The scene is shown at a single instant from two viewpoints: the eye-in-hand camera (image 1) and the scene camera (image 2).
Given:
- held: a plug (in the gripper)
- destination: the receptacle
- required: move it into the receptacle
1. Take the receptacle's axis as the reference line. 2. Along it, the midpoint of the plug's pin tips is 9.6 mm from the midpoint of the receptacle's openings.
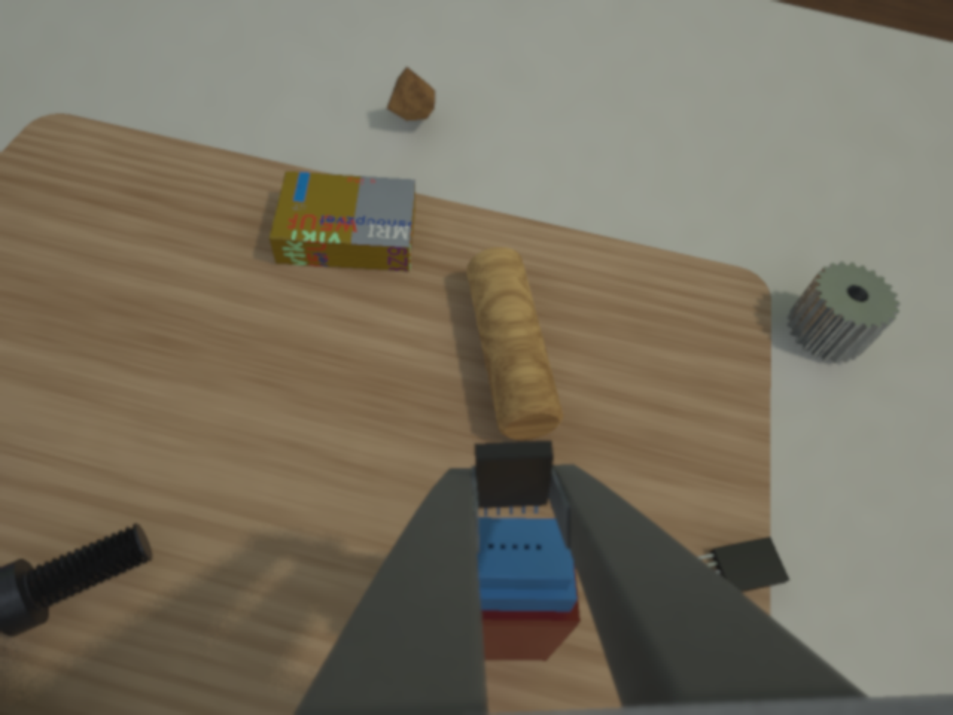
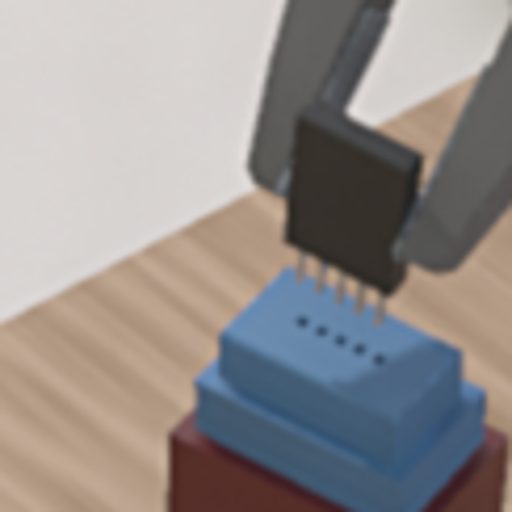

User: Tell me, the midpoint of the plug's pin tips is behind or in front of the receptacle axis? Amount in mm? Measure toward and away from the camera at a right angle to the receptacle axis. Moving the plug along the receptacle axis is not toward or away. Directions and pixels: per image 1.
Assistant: 2.5 mm behind
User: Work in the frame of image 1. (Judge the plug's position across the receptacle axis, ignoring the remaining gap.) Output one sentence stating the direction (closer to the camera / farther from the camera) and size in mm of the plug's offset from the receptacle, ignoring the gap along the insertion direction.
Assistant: The plug is 2.5 mm farther from the camera.
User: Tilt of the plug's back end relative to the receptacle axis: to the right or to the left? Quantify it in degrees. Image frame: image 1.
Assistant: 5° left
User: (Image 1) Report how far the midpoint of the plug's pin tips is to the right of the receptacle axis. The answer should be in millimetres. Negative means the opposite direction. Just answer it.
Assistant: -2.7
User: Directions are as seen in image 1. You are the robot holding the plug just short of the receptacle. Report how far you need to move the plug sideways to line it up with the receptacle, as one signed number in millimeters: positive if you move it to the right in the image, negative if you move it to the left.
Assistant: +2.7 mm
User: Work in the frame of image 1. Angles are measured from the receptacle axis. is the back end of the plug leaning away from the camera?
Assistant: no
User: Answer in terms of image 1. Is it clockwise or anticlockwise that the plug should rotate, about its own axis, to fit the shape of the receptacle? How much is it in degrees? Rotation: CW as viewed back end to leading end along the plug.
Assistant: 2° clockwise
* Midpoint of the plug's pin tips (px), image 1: (510, 513)
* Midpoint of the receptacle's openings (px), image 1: (515, 546)
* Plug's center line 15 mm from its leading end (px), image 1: (512, 478)
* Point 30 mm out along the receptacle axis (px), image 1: (534, 480)
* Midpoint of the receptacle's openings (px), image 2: (340, 340)
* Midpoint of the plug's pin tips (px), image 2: (339, 301)
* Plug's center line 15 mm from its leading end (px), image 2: (351, 205)
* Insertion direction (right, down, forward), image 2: [0.00, 0.74, 0.67]
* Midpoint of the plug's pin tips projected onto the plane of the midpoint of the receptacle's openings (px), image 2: (338, 363)
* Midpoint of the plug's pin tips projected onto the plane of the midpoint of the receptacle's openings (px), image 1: (505, 532)
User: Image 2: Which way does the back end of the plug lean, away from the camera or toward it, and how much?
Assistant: Toward the camera, 3 degrees.
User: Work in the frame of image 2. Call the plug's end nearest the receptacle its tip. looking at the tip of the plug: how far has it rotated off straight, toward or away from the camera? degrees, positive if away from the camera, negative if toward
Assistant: +3°
